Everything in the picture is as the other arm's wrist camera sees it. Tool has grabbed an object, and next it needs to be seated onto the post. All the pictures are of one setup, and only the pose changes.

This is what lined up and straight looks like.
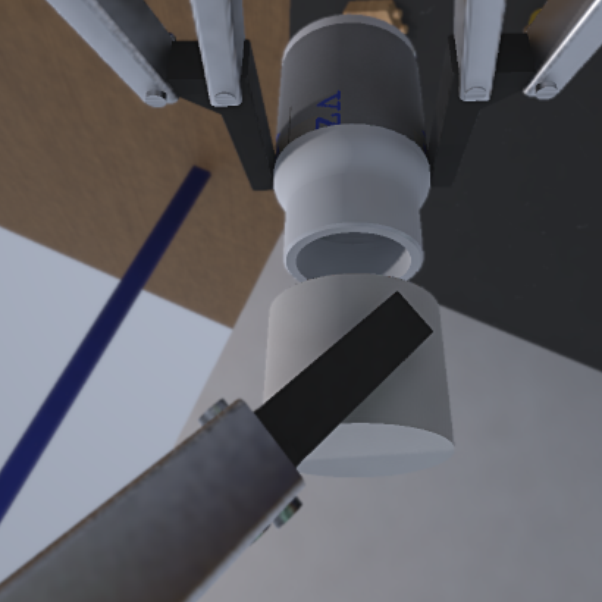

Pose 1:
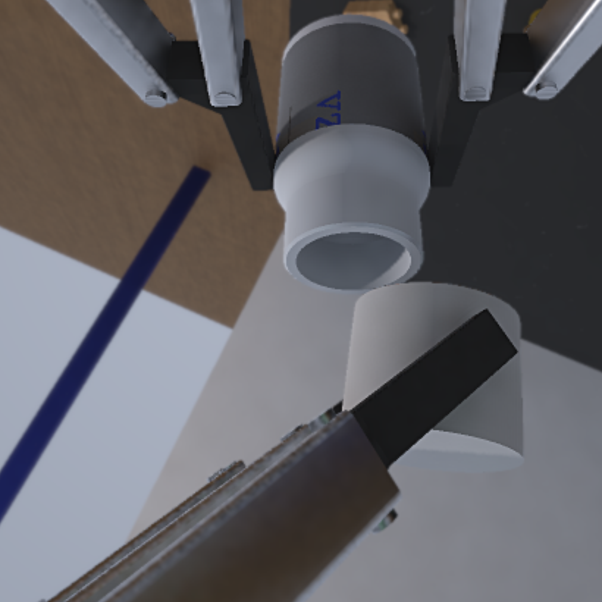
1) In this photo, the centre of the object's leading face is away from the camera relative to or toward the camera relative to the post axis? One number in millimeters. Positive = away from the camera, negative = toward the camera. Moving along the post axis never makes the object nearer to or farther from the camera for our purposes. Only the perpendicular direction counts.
8.0
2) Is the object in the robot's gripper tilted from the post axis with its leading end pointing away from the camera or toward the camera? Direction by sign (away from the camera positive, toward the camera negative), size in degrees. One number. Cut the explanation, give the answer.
-3
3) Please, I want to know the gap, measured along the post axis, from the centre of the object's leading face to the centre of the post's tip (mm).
11.7 mm

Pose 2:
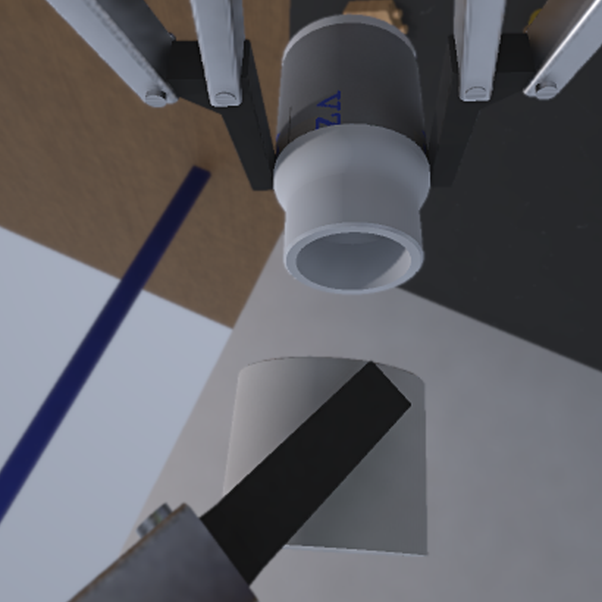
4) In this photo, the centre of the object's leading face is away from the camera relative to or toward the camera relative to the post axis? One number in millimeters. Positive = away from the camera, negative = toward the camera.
-3.5
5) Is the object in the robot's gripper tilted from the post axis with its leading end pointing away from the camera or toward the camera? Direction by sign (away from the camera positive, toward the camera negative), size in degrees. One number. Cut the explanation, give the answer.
-7
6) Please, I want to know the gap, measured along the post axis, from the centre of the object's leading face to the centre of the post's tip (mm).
31.4 mm

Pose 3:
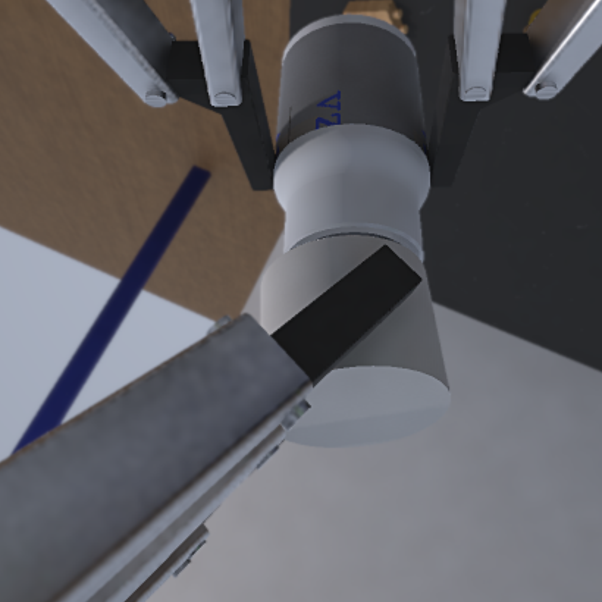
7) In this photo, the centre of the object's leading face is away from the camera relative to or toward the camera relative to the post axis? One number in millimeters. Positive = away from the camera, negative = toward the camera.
-1.1
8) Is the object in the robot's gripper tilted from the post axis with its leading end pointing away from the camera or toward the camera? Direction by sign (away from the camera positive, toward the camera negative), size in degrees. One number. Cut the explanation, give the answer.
5
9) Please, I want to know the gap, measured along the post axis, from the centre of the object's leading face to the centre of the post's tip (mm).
6.6 mm

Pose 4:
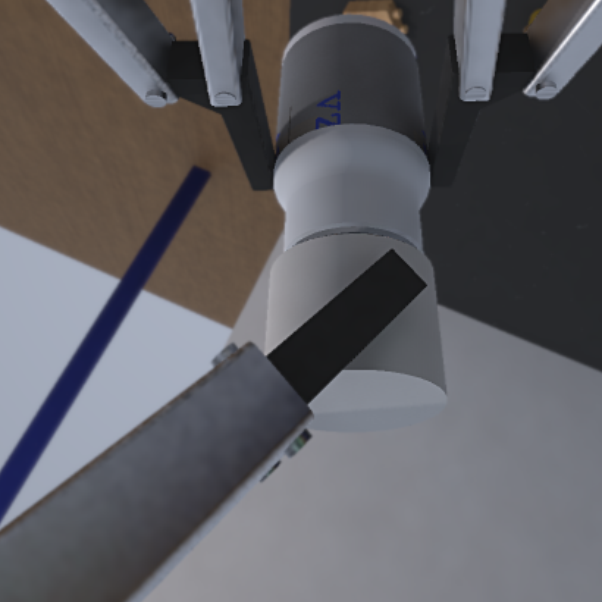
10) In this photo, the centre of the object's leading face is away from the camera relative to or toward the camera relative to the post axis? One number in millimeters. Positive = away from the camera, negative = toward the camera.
-0.2
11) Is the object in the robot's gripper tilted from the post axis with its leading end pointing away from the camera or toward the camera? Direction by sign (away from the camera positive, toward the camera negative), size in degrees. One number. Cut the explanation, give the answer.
0
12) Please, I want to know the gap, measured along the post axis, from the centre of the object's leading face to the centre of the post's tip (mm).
3.8 mm

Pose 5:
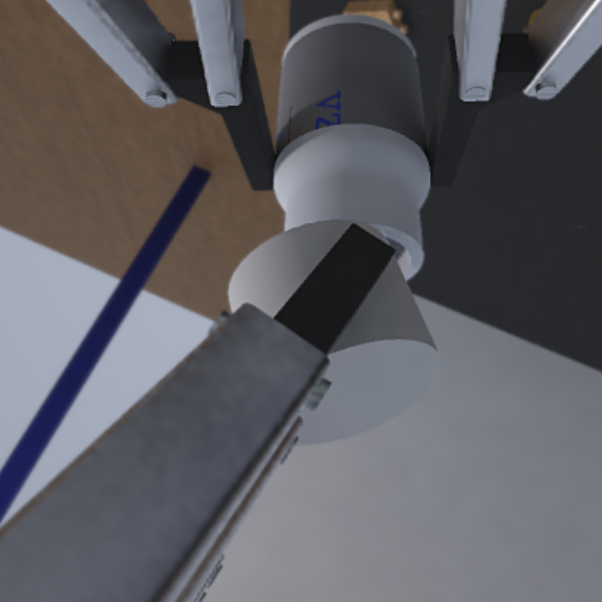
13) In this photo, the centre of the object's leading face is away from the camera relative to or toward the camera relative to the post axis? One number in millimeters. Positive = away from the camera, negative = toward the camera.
-4.9
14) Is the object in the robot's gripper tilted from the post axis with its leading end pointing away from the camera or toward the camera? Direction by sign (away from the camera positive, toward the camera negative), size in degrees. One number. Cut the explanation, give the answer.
7
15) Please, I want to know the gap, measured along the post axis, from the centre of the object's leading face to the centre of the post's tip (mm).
6.4 mm
